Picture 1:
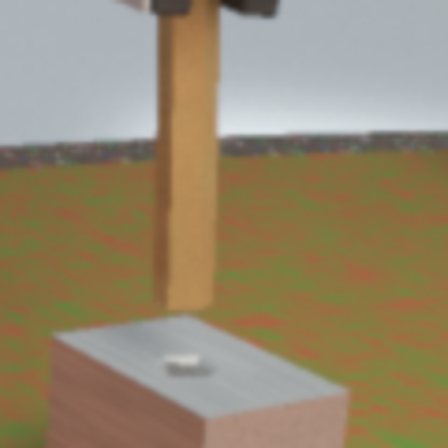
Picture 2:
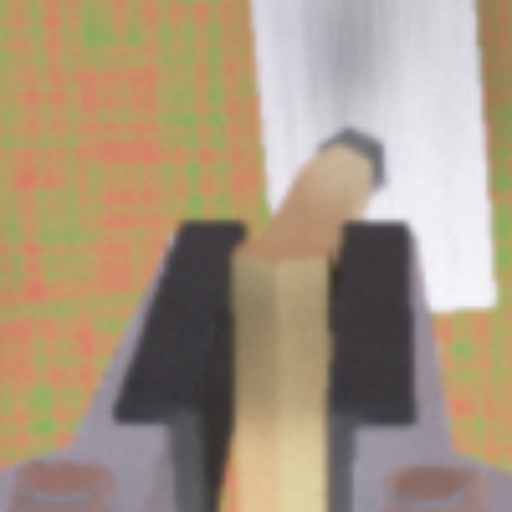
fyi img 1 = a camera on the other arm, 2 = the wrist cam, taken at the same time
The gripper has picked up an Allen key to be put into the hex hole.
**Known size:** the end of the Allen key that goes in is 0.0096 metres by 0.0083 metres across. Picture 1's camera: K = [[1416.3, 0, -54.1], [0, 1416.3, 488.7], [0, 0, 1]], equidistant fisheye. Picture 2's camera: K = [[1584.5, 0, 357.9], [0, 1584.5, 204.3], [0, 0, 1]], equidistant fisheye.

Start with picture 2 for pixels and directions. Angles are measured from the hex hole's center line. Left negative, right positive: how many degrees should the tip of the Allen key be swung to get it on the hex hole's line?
-3°
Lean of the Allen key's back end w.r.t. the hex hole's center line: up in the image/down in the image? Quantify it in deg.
0 deg
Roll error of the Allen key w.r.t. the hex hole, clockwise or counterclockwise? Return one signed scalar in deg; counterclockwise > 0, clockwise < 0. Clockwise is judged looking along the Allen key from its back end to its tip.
-4
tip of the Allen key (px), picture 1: (182, 305)
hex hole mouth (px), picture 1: (184, 366)
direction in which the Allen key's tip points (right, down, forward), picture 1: [0.03, 0.90, 0.42]
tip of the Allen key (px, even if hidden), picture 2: (338, 179)
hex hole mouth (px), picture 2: (351, 164)
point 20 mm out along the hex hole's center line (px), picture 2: (347, 191)
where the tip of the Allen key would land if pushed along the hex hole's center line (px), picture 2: (340, 165)
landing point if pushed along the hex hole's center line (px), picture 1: (178, 367)
